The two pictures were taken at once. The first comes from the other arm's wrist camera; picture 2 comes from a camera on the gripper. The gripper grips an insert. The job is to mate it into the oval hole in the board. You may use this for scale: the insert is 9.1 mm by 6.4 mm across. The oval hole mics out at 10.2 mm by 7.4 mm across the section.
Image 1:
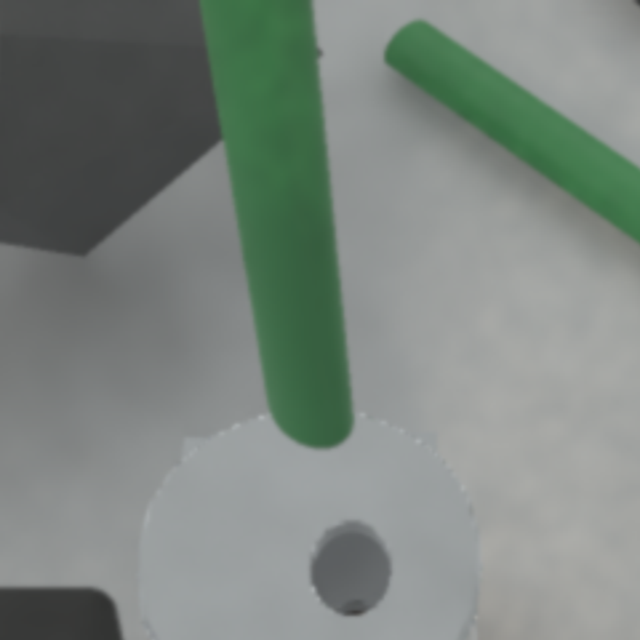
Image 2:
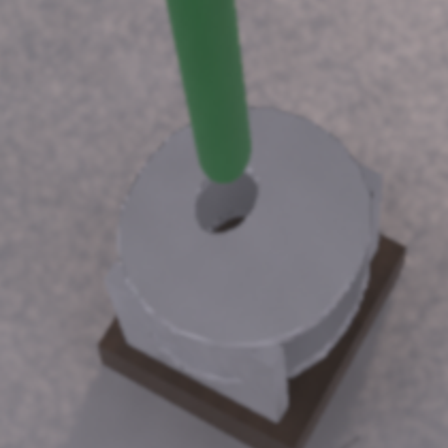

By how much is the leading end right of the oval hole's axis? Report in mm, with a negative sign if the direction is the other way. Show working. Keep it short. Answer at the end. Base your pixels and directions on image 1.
Leading end at [310, 408], oval hole at [351, 567]
Gap along the axis ≈ 20.9 mm
Pushed straight in, it lands at [324, 548]
Its miss has a component of 25.5 px left
Scale that way ≈ 10.87 px/mm
Offset = 25.5 / 10.87 = 2.3 mm
=> -2.3
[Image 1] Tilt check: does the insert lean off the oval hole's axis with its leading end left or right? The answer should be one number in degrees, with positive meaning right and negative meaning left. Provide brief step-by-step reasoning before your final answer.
Leading end at [310, 408]
30 mm back along its center line: [270, 109]
If it were straight, that would be at [283, 124]
The difference has a component of 11.4 px left
At about 15.41 px/mm, that's 11.4 / 15.41 = 0.7 mm
Its tail end leans asin(0.7 / 30) = 1° that way, so its leading end points right
=> 1
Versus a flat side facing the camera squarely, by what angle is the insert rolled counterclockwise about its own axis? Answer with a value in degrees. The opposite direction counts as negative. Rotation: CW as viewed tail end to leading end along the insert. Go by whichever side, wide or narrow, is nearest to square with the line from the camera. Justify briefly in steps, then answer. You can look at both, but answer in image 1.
Across its leading end, its midline runs from [276, 424] to [344, 393]
Square to the camera, that would run from [271, 413] to [349, 404]
So it's rolled about 23° counterclockwise
=> 23
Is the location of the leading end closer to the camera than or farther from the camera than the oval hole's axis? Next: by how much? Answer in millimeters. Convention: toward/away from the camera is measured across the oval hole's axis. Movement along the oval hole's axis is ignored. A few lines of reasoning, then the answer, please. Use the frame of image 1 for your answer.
Image 1: leading end at [310, 408], oval hole at [351, 567]
Image 2: leading end at [224, 147], oval hole at [226, 198]
Let g be the gap along the axis, d the offset away from image 1's camera, and s the offset to the right in image 1
s ≈ -2.3 mm
In image 1 it looks 13.1 mm out along the axis: 0.53 g + 0.85 d + 0.01 s = 13.1
In image 2 it looks 5.9 mm out along the axis: 0.42 g - 0.75 d + 0.51 s = 5.9
Solving: g = 21.0 mm, d = 2.3 mm
=> 2.3 mm farther
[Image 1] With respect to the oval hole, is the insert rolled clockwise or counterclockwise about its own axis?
Counterclockwise
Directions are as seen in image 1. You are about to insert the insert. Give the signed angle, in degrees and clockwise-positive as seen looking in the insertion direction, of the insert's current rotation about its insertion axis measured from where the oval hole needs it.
-28°
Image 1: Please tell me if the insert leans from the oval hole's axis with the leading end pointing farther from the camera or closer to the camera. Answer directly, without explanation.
Closer
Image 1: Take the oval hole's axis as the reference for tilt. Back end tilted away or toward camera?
away
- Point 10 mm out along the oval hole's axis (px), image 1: [347, 506]
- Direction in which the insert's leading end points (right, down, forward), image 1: [-0.03, 0.54, 0.84]
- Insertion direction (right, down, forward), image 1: [-0.06, 0.50, 0.87]
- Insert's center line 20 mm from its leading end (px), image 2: [212, 69]
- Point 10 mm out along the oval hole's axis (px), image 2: [221, 164]
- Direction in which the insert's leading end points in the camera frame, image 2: [0.00, 0.39, 0.92]
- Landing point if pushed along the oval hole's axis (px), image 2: [234, 220]
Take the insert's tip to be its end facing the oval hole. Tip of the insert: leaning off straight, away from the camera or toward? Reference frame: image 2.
Away
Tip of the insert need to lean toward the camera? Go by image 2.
Yes
